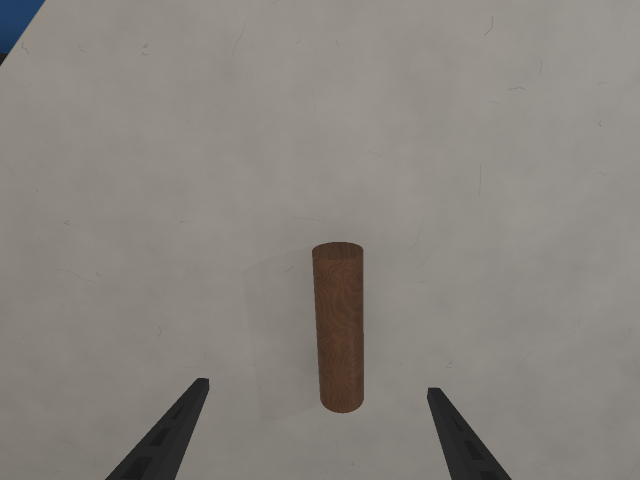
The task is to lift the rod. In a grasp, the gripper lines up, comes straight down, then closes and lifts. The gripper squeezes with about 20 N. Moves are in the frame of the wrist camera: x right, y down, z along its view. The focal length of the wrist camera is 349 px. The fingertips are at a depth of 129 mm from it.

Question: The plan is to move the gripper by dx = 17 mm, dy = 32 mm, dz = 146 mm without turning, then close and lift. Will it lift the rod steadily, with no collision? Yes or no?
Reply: No

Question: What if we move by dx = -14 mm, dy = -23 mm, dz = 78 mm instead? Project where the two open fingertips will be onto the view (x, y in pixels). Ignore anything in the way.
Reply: (227, 291) and (363, 296)

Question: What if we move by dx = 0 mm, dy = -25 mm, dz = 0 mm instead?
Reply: (209, 315) and (427, 323)

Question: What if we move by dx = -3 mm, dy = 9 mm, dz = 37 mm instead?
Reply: (227, 370) and (397, 377)

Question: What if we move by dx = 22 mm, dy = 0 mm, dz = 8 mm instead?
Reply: (270, 375) and (476, 383)

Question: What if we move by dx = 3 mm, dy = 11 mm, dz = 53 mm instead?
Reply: (246, 363) and (400, 369)

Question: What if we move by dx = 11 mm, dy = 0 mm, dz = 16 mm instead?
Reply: (246, 367) and (441, 375)

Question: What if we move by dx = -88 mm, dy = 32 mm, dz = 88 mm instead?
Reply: (113, 377) and (242, 382)

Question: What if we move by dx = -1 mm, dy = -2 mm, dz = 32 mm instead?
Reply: (228, 350) and (403, 357)
